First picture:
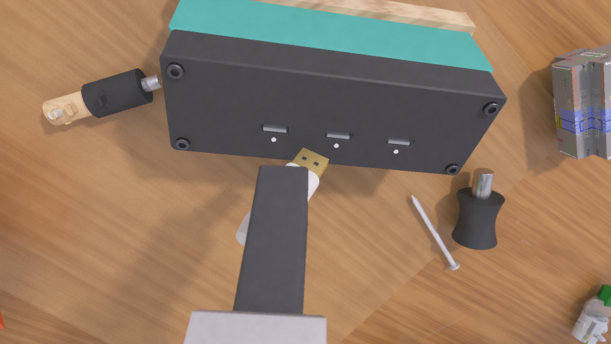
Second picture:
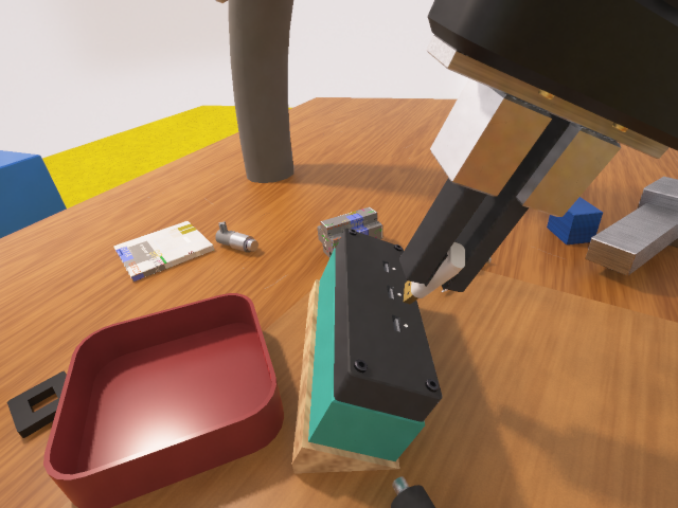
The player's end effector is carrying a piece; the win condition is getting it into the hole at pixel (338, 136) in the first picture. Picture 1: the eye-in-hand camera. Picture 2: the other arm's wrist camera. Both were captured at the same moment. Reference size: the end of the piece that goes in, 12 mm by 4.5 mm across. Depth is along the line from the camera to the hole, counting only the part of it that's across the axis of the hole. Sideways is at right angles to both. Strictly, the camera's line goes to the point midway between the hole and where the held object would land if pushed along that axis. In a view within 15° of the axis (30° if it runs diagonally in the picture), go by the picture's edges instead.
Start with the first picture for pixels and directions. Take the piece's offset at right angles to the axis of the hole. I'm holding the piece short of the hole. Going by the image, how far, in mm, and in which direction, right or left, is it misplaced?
10.7 mm, left
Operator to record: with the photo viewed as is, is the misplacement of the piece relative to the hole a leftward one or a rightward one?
Leftward
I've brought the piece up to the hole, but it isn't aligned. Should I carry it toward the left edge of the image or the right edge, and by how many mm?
The right edge, 10.7 mm
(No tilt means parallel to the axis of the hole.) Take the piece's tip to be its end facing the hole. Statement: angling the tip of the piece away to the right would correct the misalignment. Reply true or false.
false
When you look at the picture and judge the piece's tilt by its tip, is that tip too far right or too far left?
The tip is too far right.
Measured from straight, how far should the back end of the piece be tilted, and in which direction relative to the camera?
8°, away from the camera
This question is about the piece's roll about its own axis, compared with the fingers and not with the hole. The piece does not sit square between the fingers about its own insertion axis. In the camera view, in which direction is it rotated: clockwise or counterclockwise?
Clockwise
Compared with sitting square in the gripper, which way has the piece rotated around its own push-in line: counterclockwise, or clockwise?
It has rotated clockwise, by 8 degrees.
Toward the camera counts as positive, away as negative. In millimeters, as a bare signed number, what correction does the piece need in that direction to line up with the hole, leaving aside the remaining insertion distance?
1.8
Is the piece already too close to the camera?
No
